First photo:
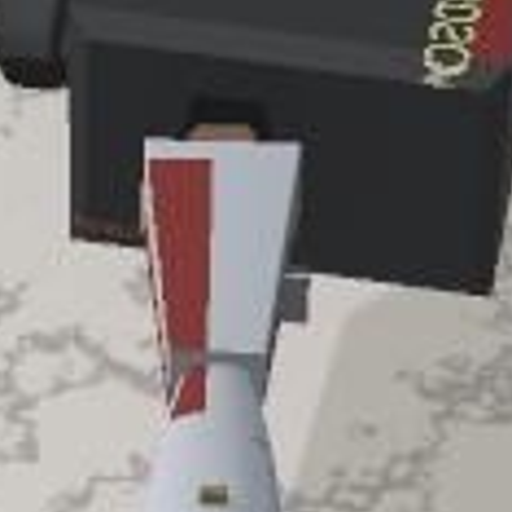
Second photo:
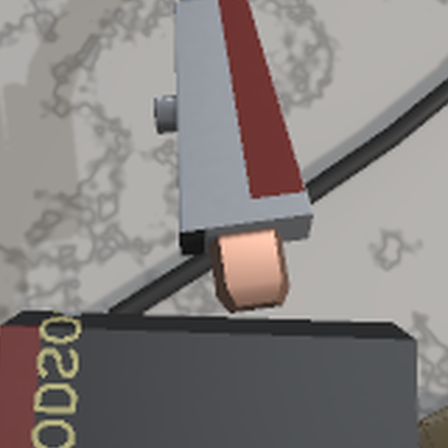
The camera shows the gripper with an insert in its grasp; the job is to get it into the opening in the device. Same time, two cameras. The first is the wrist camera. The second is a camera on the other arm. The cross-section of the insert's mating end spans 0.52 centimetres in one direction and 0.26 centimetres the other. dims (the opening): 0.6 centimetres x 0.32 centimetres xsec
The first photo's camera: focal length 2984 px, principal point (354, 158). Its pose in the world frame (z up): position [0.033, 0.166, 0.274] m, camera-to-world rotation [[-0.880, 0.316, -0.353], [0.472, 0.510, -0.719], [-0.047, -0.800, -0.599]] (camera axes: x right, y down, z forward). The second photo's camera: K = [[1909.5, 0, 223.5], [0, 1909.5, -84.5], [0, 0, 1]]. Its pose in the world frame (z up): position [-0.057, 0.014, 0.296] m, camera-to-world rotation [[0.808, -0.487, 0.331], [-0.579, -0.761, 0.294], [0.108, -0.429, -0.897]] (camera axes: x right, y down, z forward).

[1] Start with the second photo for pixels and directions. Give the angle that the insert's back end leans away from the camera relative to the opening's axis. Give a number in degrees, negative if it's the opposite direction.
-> 0
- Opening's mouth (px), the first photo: (228, 119)
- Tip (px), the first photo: (223, 137)
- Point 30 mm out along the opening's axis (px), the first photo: (120, 442)
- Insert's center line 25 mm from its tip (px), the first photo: (215, 411)
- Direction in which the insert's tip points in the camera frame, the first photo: [-0.02, -0.59, 0.81]
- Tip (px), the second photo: (256, 306)
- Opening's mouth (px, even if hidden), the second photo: (256, 332)
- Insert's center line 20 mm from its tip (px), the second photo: (214, 37)
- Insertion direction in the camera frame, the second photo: [-0.03, 0.91, -0.41]
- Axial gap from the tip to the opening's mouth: 1.8 mm
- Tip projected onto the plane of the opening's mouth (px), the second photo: (256, 332)
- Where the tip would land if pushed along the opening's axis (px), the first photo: (228, 120)
